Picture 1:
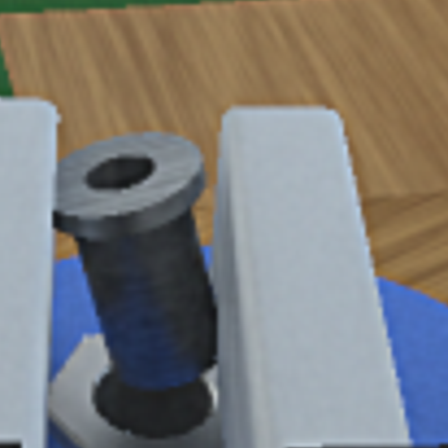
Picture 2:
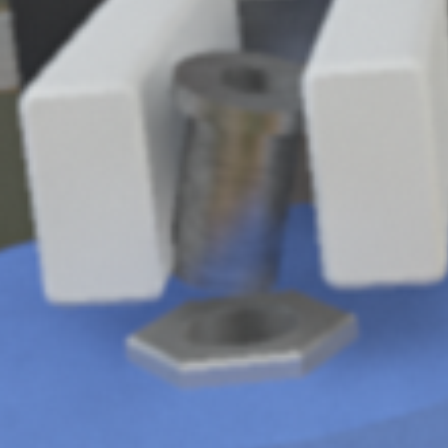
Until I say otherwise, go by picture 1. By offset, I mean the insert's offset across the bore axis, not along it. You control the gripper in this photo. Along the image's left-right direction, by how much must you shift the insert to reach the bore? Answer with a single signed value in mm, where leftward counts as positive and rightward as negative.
+1.0 mm
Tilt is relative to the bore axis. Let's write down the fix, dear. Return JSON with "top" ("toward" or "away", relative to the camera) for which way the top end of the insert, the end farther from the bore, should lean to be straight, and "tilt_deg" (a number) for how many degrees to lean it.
{"top": "toward", "tilt_deg": 6}
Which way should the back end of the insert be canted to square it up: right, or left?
It should be canted right.
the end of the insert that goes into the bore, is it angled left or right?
right
